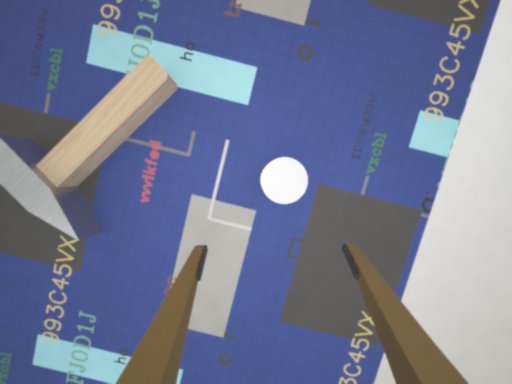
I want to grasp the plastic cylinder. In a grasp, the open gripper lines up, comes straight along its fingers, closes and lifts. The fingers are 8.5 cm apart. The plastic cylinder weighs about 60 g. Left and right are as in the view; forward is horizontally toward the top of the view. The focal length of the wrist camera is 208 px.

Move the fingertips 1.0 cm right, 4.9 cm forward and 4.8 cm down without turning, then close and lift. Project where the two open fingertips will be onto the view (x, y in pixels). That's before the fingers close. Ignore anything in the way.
(231, 171) and (332, 169)

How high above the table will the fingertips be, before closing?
5.3 cm

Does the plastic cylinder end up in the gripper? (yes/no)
yes
